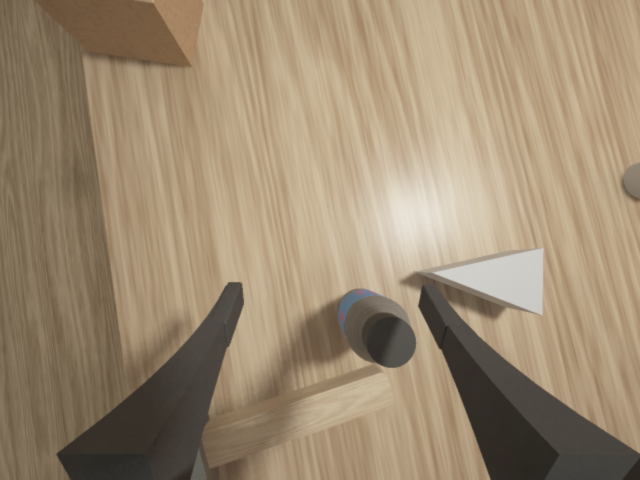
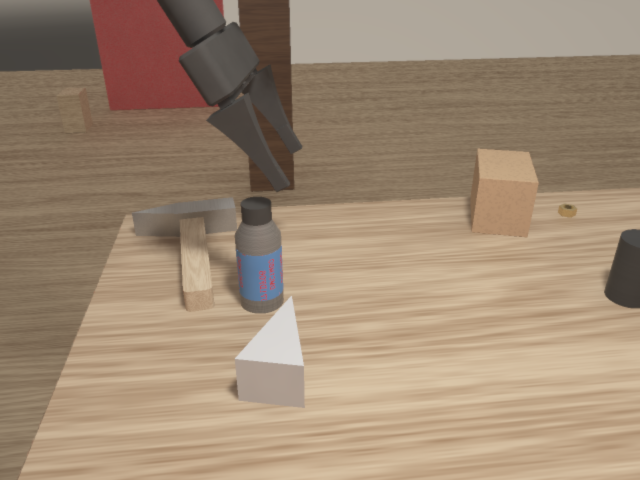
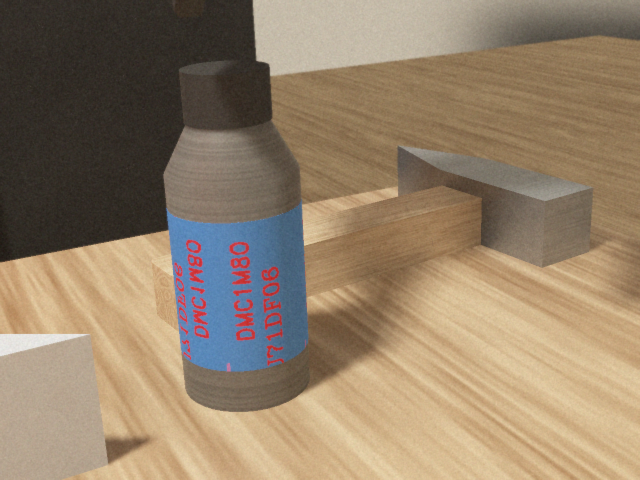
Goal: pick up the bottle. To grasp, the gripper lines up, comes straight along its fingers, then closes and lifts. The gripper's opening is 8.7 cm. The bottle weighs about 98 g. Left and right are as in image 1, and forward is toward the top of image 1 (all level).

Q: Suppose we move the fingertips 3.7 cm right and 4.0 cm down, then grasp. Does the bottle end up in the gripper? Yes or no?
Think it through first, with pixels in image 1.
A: Open fingertips: (317, 287) and (454, 289)
Their height above the table: 9.0 cm
Way in: clear.
The fingers overlap it by 2.5 cm from their tips.
They only catch its edge, so the first finger pushes it aside.
Answer: No

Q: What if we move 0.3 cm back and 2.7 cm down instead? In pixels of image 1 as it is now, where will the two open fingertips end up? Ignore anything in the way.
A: (253, 294) and (403, 296)

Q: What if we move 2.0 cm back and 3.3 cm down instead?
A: (255, 321) and (401, 323)

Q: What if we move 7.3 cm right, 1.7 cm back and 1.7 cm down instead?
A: (385, 321) and (541, 323)

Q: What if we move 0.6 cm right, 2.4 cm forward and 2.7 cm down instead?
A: (264, 248) and (412, 250)

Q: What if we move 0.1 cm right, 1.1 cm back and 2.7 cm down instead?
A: (255, 307) and (405, 309)

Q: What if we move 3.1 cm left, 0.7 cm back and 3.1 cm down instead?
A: (203, 300) and (350, 302)

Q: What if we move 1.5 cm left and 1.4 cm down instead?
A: (222, 290) and (383, 293)

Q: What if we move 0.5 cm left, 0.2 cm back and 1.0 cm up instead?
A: (227, 299) and (417, 302)
